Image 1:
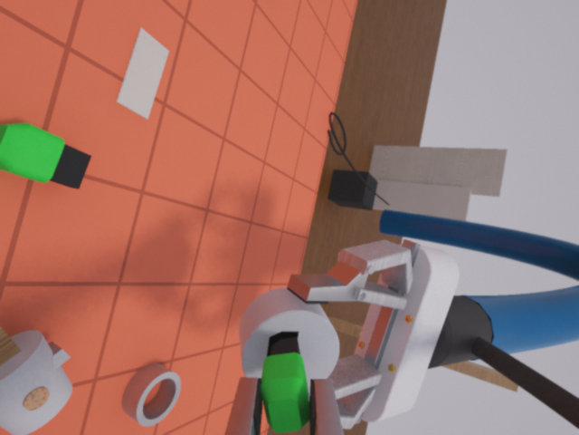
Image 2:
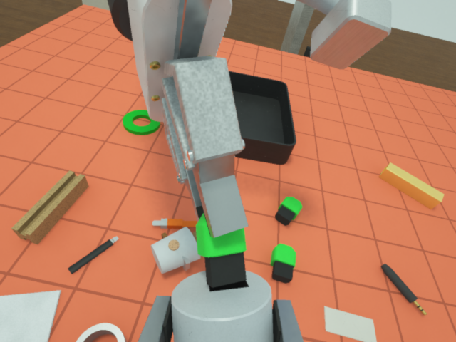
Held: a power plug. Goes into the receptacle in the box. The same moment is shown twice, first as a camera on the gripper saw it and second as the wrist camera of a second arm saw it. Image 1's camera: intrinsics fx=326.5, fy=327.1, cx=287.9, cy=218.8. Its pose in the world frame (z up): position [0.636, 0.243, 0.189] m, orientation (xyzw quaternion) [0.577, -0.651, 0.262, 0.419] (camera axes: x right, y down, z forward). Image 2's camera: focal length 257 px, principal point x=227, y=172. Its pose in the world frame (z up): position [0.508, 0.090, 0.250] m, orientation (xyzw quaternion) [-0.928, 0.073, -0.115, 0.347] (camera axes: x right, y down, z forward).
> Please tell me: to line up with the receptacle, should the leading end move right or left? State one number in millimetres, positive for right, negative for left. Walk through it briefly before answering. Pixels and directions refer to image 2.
Leading end at x=224, y=281, receptacle at x=227, y=282
Gap along the axis ≈ 1.9 mm
Pushed straight in, it lands at x=224, y=285
Its miss has a component of 2.9 px left
Scale that way ≈ 1.98 px/mm
Offset = 2.9 / 1.98 = 1.5 mm
Final answer: 1.5
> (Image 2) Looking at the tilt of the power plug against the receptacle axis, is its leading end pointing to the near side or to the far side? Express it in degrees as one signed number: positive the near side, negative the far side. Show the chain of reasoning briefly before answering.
If it were straight, the power plug would be seen about 64° from end-on
It's seen about 76° from end-on
Its back end leans 76 - 64 = 12° to the far side, so its leading end points to the near side
Final answer: 12
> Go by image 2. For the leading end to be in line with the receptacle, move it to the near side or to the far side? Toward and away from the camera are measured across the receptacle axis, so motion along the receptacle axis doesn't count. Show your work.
Image 2: leading end at x=224, y=281, receptacle at x=227, y=282
Image 1: leading end at x=287, y=355, receptacle at x=282, y=349
Let g be the gap along the axis, d the offset away from image 2's camera, and s the offset to the right in image 2
s ≈ -1.4 mm
In image 2 it looks 0.6 mm out along the axis: 0.9 g + 0.44 d = 0.6
In image 1 it looks 1.5 mm across the axis (right is positive): -0.88 d + 0.48 s = 1.5
Solving: g = 1.9 mm, d = -2.5 mm
Final answer: far side
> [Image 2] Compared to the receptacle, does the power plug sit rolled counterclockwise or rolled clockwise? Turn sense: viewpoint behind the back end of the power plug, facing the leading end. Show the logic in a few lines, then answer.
Across its leading end, its midline runs from x=207, y=285 to x=240, y=277
Matched to the receptacle, that would run from x=206, y=283 to x=242, y=279
So it's rolled about 17° counterclockwise
Final answer: counterclockwise
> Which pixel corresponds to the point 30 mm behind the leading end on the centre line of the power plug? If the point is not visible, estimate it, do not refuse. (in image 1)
x=285, y=406
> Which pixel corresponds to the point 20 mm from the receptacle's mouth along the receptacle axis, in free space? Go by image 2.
x=225, y=244
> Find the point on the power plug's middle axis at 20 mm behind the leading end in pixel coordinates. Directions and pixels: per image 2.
x=220, y=240
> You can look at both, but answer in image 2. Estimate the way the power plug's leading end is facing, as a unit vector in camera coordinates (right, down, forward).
[0.09, 0.98, -0.16]
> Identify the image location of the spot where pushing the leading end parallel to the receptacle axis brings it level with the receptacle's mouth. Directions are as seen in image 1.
x=286, y=352
